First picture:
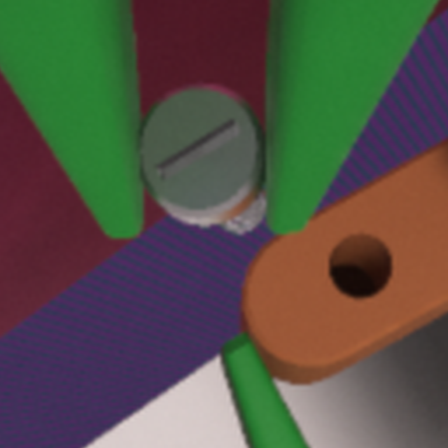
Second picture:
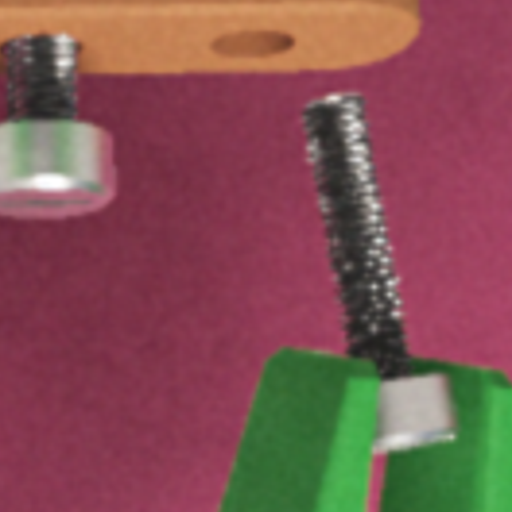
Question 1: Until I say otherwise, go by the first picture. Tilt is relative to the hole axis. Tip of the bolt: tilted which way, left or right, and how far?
8° to the right

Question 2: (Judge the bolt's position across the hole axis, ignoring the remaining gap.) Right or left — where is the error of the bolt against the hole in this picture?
Left

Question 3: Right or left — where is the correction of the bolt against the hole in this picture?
Right

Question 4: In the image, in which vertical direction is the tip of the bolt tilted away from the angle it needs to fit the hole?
Up

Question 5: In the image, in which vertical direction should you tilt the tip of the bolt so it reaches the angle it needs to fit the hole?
Down

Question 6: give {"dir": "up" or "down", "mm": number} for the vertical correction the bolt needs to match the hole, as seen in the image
{"dir": "down", "mm": 6.2}

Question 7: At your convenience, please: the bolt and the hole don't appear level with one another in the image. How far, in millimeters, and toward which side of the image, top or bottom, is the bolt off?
Toward the top, 6.2 mm

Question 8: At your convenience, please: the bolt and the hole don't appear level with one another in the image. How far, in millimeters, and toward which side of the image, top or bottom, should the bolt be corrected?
Toward the bottom, 6.2 mm
